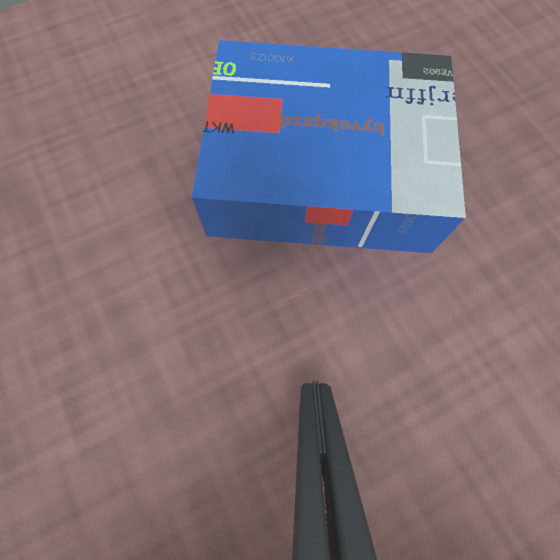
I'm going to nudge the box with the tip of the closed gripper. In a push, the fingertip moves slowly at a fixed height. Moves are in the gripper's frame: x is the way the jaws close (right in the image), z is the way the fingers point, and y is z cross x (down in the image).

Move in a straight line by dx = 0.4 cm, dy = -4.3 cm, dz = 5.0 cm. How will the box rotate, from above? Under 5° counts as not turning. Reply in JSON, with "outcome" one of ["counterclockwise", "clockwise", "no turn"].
{"outcome": "no turn"}
